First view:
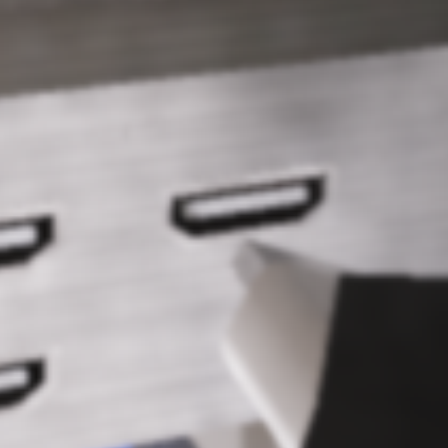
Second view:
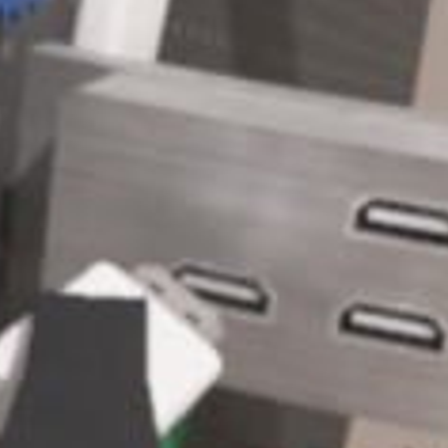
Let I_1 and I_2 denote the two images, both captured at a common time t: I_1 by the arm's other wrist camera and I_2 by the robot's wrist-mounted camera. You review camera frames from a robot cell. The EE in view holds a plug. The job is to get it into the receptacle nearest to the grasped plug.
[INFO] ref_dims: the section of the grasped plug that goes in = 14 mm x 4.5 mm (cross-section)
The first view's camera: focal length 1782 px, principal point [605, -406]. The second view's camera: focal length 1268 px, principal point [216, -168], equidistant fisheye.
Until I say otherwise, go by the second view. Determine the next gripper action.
Swing the plug's tail end 7 degrees right and 8 degrees toward the top of the picture, pivoting on its tip. Roll it 28 degrees counterclockwise, as seen from its tail end. Move the plug 2 mm right and 1 mm toward the bottom of the picture. Then slide it straight in.
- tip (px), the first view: [297, 279]
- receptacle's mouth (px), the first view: [248, 207]
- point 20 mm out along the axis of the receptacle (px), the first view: [307, 353]
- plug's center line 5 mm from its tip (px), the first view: [319, 307]
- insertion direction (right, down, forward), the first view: [-0.42, -0.30, 0.86]
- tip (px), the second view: [181, 300]
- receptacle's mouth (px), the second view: [218, 289]
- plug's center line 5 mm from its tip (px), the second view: [163, 316]
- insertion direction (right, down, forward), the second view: [0.32, 0.03, 0.95]
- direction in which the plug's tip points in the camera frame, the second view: [0.43, -0.11, 0.90]
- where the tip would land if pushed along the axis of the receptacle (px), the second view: [205, 278]
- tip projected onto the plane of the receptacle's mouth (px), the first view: [270, 214]
